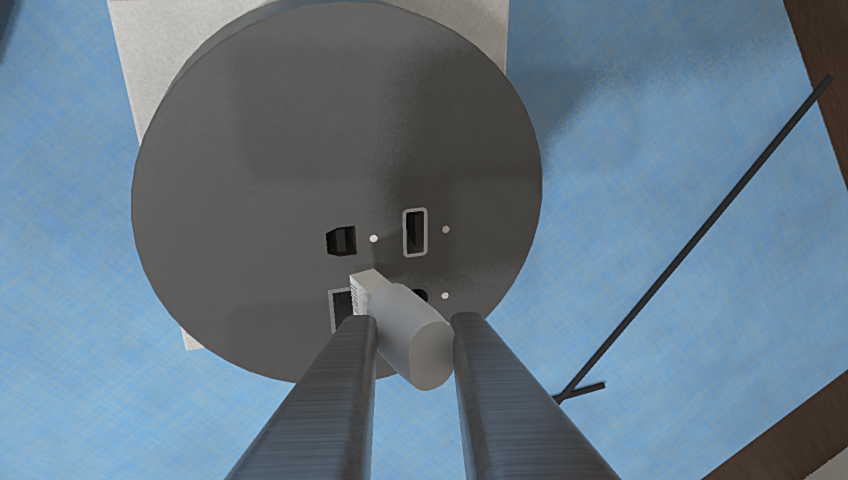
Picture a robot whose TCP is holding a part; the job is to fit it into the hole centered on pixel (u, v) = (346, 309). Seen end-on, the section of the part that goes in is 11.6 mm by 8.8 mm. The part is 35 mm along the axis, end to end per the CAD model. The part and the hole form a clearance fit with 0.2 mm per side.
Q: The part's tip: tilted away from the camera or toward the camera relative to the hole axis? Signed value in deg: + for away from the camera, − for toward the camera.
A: +1.1
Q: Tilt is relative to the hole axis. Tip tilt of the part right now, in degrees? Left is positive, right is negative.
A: +15.2°
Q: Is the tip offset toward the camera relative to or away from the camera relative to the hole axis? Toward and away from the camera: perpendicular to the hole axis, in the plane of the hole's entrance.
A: Toward
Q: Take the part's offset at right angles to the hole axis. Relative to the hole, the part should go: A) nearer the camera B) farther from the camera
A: B
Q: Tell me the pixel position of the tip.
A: (363, 291)
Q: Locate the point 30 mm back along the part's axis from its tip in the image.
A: (421, 346)
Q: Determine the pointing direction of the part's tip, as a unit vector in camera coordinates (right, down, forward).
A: [-0.49, -0.31, 0.81]
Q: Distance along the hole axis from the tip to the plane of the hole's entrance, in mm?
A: 10 mm
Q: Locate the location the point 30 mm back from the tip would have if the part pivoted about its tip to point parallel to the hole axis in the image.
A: (388, 363)
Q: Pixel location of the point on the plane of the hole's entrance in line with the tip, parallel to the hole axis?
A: (356, 273)
